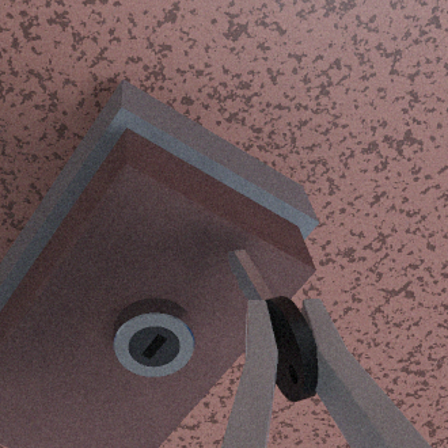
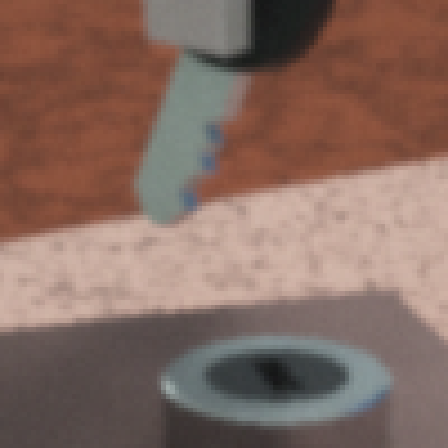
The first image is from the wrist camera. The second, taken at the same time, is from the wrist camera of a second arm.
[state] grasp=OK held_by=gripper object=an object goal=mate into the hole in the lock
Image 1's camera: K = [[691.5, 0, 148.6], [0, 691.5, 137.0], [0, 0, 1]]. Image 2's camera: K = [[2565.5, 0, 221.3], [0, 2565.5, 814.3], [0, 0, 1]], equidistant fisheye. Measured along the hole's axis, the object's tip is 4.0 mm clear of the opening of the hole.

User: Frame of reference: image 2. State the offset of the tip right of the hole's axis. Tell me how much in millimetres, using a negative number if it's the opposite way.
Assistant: -11.8
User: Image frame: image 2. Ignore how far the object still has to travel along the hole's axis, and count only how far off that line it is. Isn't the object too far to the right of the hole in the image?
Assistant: No
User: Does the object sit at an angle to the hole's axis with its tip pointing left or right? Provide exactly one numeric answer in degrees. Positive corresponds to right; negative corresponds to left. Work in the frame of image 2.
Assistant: -19
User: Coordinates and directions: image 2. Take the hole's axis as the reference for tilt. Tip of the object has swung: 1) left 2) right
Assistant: 1
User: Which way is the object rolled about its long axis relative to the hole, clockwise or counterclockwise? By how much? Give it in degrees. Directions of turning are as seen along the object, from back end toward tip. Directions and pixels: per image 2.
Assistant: Counterclockwise, 34°
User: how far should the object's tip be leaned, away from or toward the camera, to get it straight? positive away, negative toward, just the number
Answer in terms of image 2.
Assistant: +6°
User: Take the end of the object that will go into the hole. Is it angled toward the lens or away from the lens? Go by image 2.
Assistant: Toward the lens
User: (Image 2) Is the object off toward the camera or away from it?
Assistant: away
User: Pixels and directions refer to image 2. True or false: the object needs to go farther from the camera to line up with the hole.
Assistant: False
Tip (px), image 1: (233, 254)
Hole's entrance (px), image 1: (154, 346)
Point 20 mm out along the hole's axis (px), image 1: (156, 403)
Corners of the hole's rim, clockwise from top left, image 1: (158, 333), (167, 338), (150, 359), (140, 354)
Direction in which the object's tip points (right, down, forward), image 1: [-0.31, -0.56, 0.77]
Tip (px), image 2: (160, 223)
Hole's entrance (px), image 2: (277, 375)
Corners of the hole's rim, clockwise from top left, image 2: (248, 361), (279, 358), (306, 389), (275, 392)
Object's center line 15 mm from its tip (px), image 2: (205, 95)
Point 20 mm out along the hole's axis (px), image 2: (277, 178)
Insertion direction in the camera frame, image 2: [0.01, 0.85, 0.52]
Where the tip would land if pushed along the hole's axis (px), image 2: (161, 257)
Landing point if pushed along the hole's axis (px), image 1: (231, 245)
